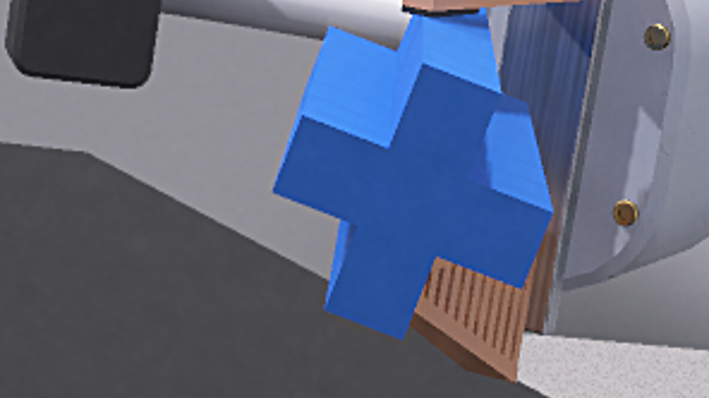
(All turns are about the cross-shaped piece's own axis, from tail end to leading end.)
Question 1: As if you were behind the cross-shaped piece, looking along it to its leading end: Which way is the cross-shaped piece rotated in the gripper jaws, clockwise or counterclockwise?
counterclockwise
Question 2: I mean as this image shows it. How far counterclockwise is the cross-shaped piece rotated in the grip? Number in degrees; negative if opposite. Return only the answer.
-12
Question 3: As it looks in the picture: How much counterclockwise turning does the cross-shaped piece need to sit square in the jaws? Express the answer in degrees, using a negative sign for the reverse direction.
+12
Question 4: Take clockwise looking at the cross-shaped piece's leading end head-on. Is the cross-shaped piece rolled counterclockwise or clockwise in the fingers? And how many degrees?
clockwise, 12 degrees
